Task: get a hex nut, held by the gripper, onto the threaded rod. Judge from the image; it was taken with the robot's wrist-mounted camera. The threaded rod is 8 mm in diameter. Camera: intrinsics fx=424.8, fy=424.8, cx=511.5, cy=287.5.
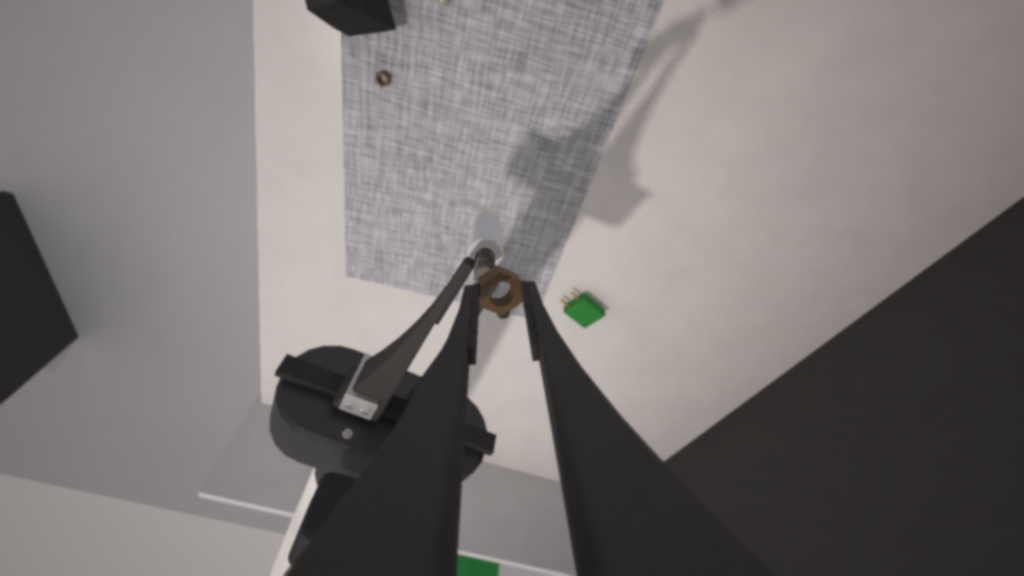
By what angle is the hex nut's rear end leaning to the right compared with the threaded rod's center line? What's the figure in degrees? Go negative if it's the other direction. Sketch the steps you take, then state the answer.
Leading end at [497, 286]
10 mm back along its center line: [503, 298]
If it were straight, that would be at [498, 299]
The difference has a component of 5.5 px to the right
At about 3.31 px/mm, that's 5.5 / 3.31 = 1.7 mm
Its rear end leans asin(1.7 / 10) = 10° that way, so its leading end points to the left
Answer: 10
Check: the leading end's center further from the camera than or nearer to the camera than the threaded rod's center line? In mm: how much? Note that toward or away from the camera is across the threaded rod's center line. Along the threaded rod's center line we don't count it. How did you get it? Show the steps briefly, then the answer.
Leading end at [497, 286], threaded rod at [484, 277]
Gap along the axis ≈ 12.5 mm
Pushed straight on, it lands at [496, 272]
Its miss has a component of 5.0 px nearer to the camera
Scale that way ≈ 2.65 px/mm
Offset = 5.0 / 2.65 = 1.9 mm
Answer: Nearer, 1.9 mm
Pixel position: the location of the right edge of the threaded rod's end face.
[495, 277]
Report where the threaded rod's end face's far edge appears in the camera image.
[484, 287]
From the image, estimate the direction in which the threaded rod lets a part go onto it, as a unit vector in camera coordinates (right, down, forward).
[-0.05, -0.39, 0.92]
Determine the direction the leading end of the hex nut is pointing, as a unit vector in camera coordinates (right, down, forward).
[-0.21, -0.38, 0.90]
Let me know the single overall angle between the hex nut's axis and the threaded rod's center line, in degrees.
10°
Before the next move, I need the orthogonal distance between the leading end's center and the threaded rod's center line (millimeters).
4.7 mm
